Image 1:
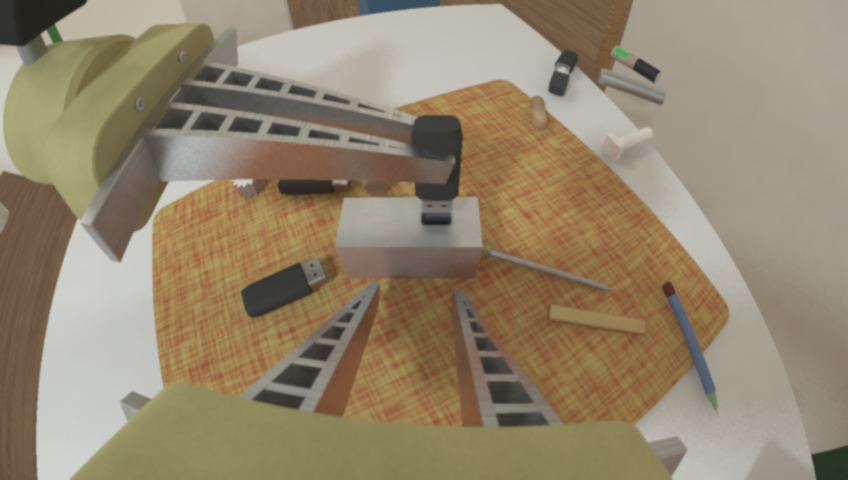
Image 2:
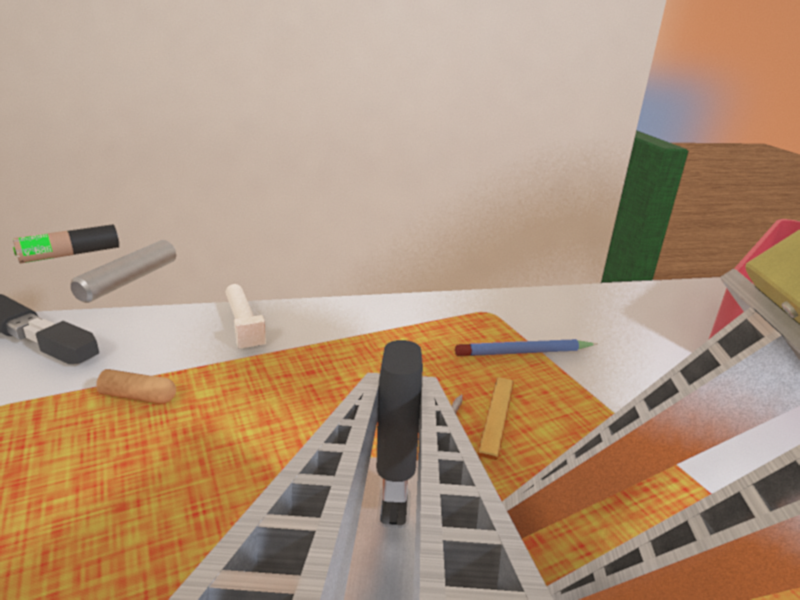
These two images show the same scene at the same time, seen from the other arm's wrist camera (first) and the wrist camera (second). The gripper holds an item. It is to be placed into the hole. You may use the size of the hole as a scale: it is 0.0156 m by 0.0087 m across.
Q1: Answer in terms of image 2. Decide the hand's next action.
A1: It's lined up and straight, so slide it straight in.
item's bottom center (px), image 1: x=436, y=206
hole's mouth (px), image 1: x=436, y=218
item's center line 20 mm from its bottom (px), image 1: x=436, y=177
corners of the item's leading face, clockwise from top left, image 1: x=421, y=200, x=451, y=200, x=452, y=212, x=421, y=212
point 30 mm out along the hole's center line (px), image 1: x=437, y=176
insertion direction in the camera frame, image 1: [0.02, 0.55, 0.83]
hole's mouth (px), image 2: x=394, y=505
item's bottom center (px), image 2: x=395, y=484
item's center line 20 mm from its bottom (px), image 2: x=398, y=437
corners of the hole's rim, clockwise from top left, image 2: x=383, y=487, x=408, y=489, x=406, y=525, x=379, y=523
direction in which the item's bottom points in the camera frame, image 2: [-0.05, 0.88, 0.47]
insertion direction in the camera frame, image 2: [-0.06, 0.88, 0.46]
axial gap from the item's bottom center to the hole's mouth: 9.6 mm
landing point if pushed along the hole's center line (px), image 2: x=394, y=505
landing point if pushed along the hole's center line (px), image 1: x=436, y=218
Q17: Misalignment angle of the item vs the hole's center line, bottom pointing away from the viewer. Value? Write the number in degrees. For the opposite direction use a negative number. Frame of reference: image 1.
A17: -0.4
